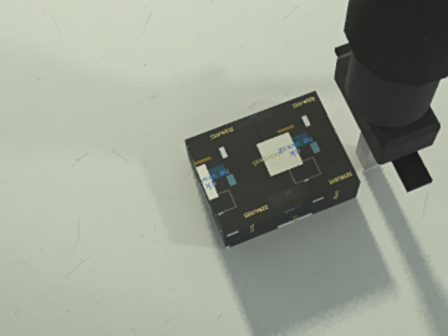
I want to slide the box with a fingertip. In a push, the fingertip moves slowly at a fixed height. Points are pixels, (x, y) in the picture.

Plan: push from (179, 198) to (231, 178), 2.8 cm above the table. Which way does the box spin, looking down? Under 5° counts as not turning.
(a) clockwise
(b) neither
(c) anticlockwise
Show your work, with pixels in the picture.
In the picture, it goes mostly right.
The center of mass is at (271, 168). Projected to the push's height, it's at (271, 163).
The push's line passes through the center of mass.
Pushing right, through the center of mass, slides it with almost no turn.
Answer: b
